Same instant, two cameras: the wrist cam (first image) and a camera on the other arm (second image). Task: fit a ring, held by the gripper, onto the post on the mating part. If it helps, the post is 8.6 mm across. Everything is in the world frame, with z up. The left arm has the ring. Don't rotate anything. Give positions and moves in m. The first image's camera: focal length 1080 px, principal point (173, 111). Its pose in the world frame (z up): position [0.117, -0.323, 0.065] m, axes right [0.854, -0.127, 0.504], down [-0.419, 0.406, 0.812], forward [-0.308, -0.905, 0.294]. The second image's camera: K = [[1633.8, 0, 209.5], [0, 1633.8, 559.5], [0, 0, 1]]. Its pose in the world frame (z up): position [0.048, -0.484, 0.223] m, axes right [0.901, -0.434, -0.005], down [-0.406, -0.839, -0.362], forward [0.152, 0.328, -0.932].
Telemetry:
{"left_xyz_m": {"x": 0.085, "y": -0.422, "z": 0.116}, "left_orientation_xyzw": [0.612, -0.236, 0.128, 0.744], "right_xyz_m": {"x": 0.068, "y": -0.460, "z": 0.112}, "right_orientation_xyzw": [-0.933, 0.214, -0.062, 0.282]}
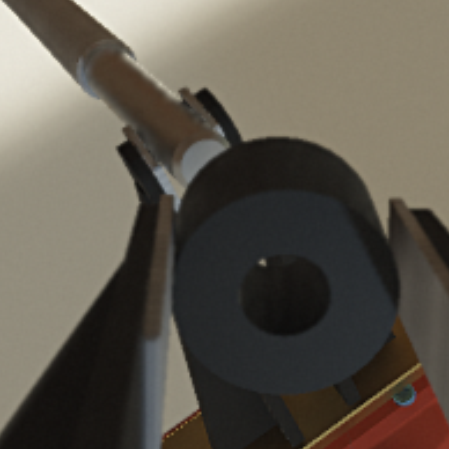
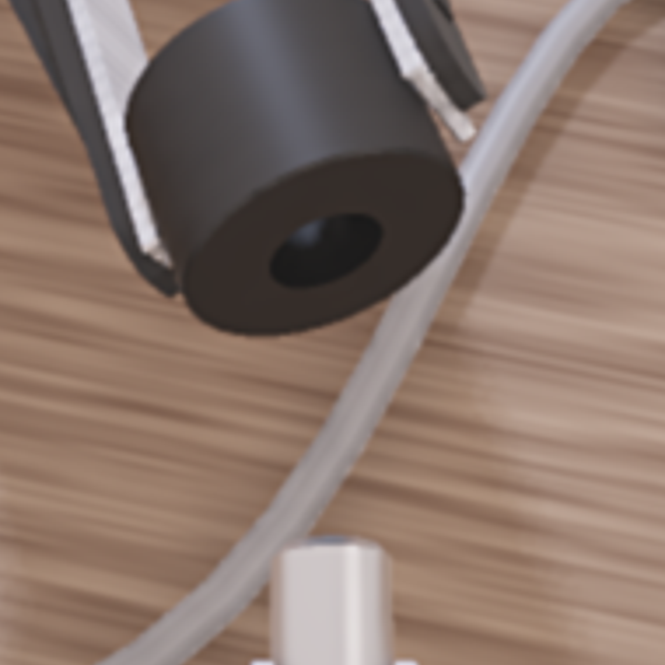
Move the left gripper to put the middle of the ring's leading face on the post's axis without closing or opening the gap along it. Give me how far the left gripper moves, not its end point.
{"x": 0.000, "y": 0.000, "z": 0.000}

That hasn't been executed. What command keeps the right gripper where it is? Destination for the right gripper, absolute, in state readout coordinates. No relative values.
{"x": 0.068, "y": -0.460, "z": 0.112}
